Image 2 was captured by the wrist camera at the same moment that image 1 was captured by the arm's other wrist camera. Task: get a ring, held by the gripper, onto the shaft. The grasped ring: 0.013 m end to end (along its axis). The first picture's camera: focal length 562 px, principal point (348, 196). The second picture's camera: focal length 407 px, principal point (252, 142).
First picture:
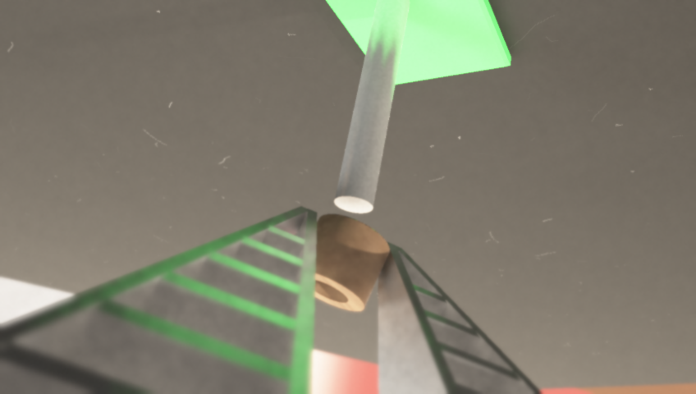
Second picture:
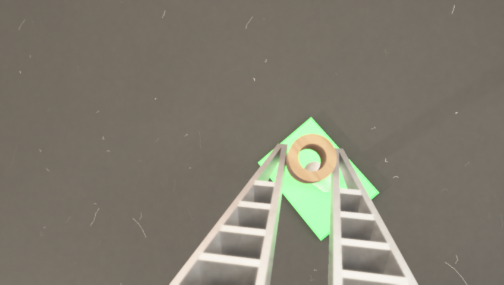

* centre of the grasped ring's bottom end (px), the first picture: (354, 235)
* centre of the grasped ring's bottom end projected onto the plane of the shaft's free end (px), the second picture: (309, 163)
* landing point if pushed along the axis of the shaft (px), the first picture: (358, 212)
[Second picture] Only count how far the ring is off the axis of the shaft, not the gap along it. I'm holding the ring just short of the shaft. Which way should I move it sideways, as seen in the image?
Right.
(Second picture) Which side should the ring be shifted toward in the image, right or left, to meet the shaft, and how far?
Right, 1.7 mm
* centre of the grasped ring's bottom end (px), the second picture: (307, 161)
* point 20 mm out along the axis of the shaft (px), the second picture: (307, 165)
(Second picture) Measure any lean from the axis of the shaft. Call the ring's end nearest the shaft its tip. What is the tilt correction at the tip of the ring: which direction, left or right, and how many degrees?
Right, 14°
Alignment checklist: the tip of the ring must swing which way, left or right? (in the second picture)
right
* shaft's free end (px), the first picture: (353, 204)
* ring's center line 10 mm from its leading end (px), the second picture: (311, 158)
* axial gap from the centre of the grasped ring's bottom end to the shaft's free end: 5.3 mm
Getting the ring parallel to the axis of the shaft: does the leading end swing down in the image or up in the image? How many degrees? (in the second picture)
2 deg down
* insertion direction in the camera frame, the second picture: [0.26, 0.18, 0.95]
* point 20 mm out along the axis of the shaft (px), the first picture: (335, 297)
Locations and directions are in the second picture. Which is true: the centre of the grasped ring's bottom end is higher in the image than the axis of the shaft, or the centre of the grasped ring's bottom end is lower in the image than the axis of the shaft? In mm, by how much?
3.3 mm higher
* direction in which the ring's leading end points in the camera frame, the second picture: [0.01, 0.16, 0.99]
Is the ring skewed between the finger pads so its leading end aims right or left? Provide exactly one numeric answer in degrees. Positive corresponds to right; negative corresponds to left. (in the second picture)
-7
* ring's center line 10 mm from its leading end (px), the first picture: (334, 276)
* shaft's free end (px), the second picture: (314, 172)
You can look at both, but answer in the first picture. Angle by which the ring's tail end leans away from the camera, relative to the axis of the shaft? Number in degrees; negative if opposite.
-3
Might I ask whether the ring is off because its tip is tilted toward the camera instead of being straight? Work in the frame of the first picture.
No
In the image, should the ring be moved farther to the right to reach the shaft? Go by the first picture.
No
